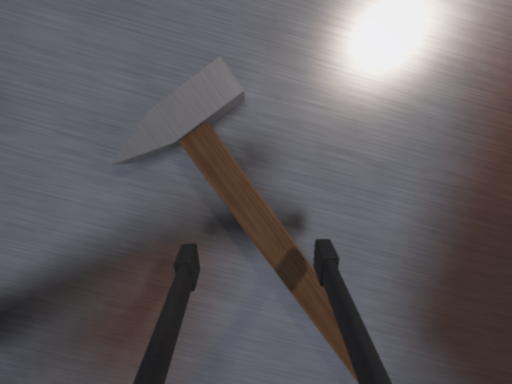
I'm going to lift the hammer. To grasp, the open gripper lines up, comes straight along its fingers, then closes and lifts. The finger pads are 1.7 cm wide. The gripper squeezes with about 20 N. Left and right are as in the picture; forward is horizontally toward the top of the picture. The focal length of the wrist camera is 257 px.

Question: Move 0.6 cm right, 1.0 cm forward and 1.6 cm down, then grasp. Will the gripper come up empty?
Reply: Yes
